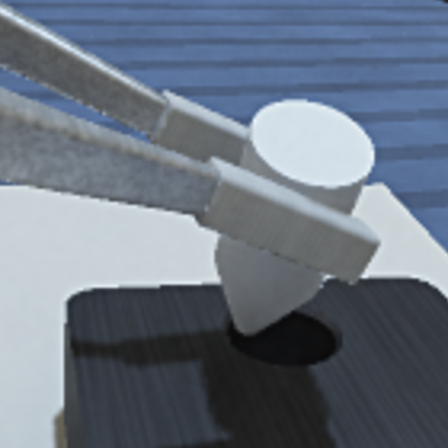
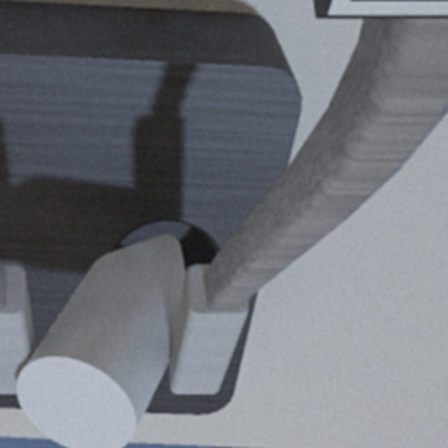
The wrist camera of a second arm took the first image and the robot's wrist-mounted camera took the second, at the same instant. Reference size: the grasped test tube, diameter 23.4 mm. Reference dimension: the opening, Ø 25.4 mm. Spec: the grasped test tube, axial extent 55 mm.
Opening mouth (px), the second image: [164, 271]
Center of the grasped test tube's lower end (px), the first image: [247, 324]
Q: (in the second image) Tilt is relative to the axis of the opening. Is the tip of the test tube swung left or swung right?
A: It's swung right.
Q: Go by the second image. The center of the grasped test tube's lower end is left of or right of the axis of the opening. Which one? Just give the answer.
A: Right
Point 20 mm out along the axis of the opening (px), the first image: [292, 254]
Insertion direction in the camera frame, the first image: [-0.09, 0.90, 0.43]
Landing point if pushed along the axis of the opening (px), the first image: [246, 334]
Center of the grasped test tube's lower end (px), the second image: [167, 245]
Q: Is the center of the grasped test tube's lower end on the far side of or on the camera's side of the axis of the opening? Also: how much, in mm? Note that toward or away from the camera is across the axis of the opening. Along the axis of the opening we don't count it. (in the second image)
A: Camera's side, 8.7 mm
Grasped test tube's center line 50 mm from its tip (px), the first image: [304, 163]
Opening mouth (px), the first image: [282, 331]
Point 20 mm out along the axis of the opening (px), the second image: [170, 324]
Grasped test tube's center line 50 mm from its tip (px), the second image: [86, 388]
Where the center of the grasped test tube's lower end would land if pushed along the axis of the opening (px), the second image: [167, 239]
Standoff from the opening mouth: 2.7 mm
